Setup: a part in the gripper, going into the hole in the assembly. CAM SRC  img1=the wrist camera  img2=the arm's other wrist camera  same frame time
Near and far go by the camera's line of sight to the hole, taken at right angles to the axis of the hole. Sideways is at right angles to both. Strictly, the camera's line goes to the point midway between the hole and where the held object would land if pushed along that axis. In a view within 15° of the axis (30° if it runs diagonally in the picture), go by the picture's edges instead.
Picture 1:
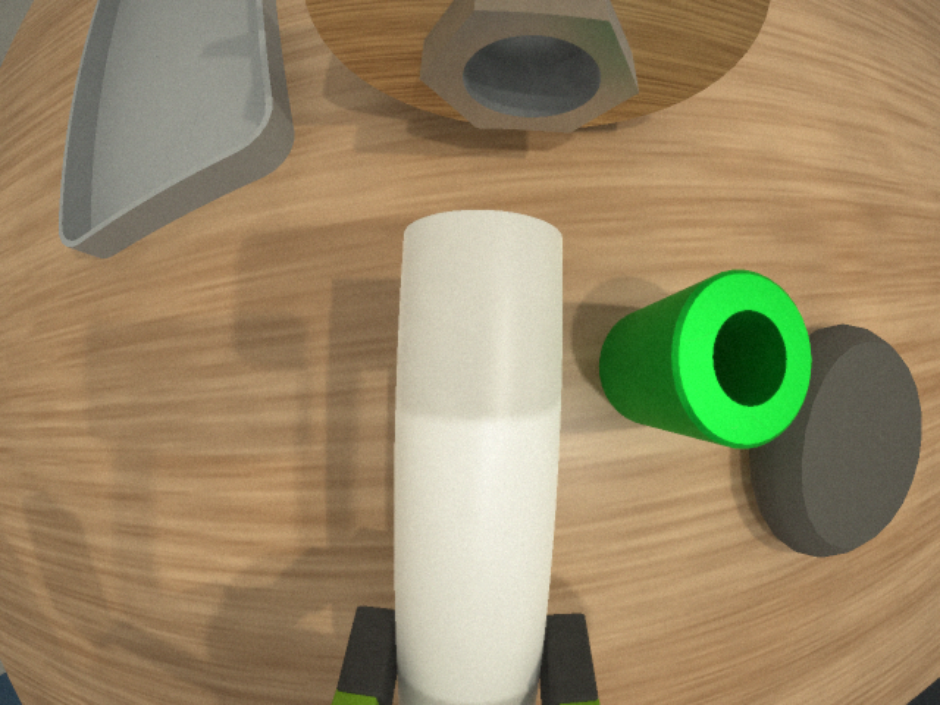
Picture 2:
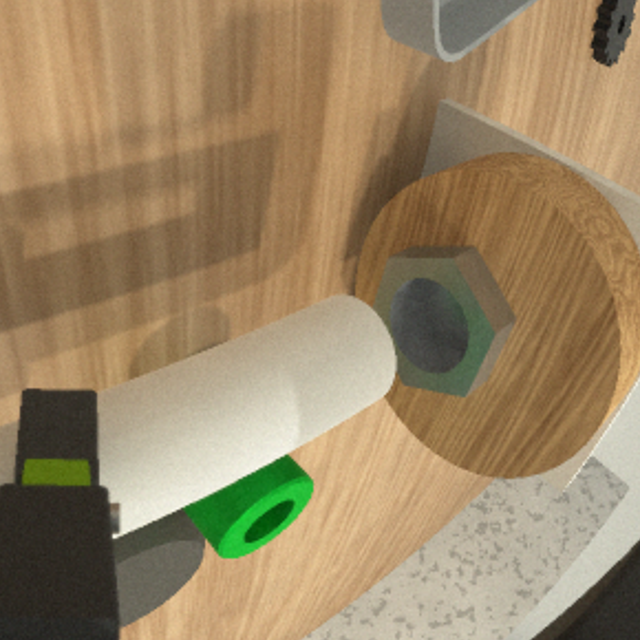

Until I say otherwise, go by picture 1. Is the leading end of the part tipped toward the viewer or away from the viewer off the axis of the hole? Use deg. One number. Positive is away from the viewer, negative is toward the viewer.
0

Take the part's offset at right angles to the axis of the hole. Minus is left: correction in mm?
10.4 mm
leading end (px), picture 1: (483, 238)
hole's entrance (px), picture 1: (531, 80)
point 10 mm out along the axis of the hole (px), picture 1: (533, 114)
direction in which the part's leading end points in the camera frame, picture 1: [0.03, -1.00, 0.06]
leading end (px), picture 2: (351, 349)
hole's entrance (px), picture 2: (427, 326)
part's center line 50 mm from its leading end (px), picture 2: (203, 423)
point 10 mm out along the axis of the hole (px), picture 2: (408, 338)
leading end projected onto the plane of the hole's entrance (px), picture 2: (437, 300)
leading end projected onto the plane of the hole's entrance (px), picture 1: (486, 78)
